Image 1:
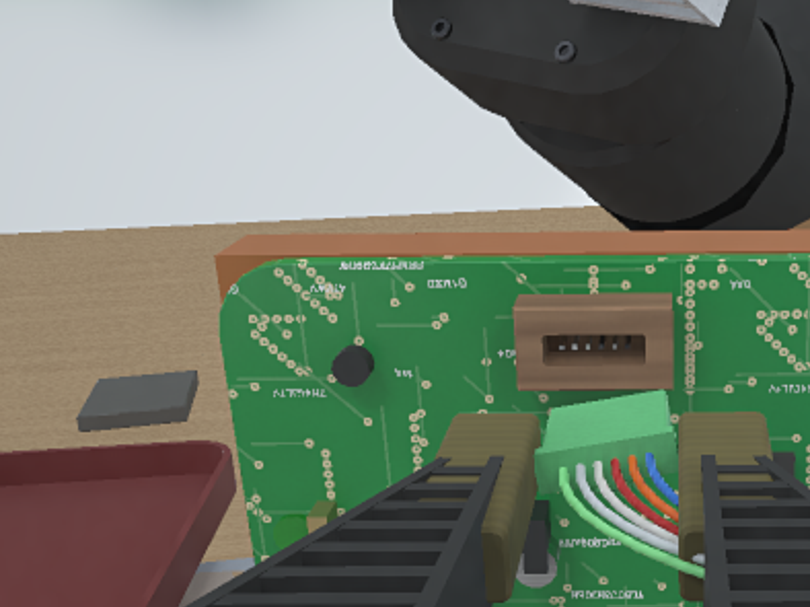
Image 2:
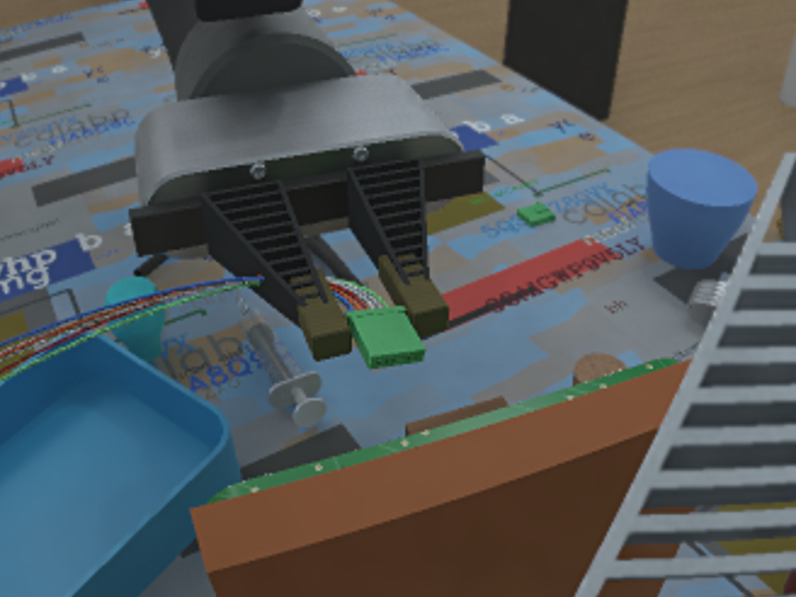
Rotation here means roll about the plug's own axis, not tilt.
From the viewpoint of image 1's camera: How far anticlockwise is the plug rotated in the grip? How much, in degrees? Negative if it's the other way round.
9
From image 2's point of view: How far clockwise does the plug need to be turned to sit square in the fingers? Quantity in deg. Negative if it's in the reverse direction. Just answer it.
-9
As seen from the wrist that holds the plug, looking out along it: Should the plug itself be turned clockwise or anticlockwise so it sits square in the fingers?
clockwise
